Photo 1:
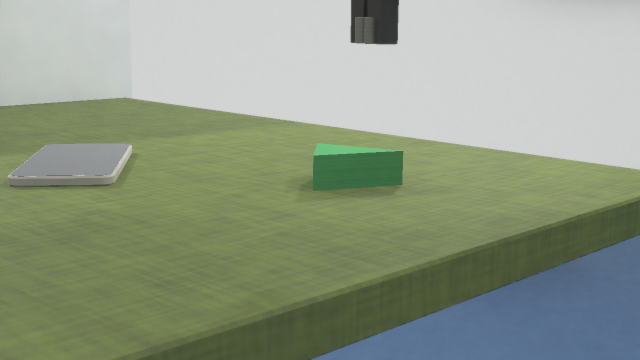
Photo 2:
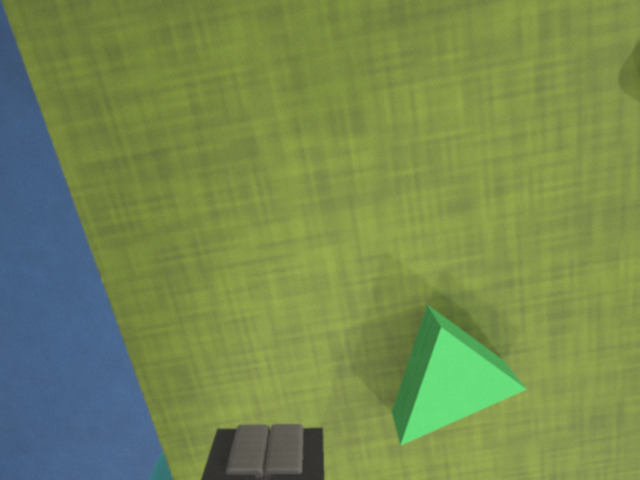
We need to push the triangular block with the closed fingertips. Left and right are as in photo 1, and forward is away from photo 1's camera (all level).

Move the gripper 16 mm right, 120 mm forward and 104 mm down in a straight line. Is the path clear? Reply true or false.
false
